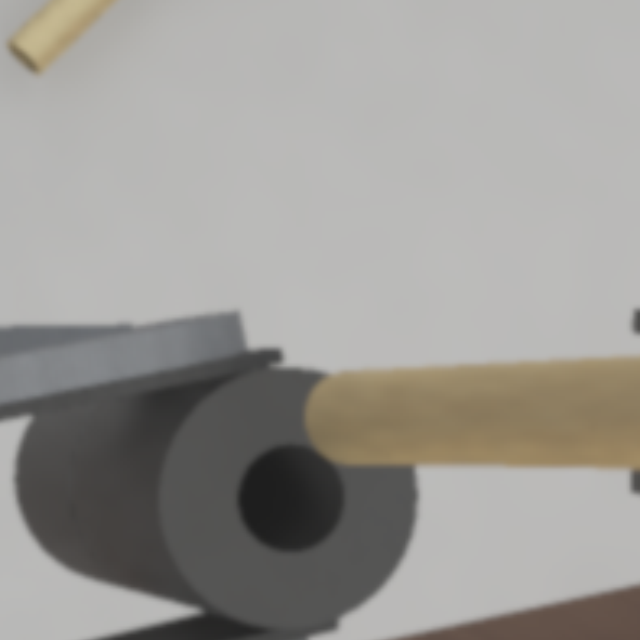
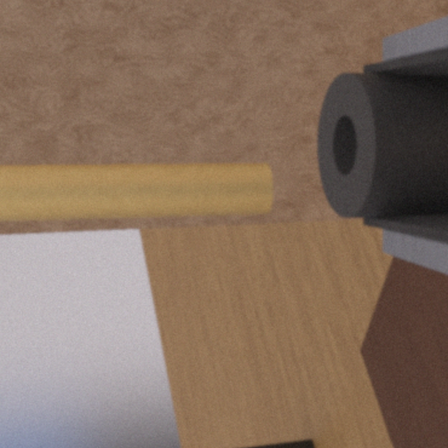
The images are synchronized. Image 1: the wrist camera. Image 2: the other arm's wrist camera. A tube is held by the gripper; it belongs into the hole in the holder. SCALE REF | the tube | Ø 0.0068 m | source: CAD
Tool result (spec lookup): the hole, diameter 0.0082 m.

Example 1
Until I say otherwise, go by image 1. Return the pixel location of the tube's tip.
[350, 417]
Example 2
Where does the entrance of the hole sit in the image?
[291, 498]
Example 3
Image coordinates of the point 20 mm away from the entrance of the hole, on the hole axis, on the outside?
[370, 508]
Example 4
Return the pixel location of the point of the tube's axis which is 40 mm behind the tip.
[593, 413]
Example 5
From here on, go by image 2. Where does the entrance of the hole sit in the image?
[344, 145]
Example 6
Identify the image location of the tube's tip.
[266, 188]
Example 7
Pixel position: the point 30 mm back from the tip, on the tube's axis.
[25, 192]
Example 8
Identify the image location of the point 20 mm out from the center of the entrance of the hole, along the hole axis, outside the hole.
[198, 145]
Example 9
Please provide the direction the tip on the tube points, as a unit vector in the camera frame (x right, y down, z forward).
[0.92, 0.00, 0.40]
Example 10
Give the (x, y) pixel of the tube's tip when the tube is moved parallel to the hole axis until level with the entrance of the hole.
[336, 187]
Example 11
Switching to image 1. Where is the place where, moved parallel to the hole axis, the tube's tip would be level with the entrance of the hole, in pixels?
[311, 415]
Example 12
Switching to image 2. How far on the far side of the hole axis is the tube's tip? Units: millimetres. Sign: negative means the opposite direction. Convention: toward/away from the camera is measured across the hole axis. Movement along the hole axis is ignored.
2.9
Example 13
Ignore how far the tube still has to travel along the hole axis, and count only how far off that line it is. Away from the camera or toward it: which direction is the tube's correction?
Toward the camera.
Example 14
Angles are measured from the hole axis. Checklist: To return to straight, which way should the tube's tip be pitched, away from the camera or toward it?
The tip should be pitched 4.9° away from the camera.
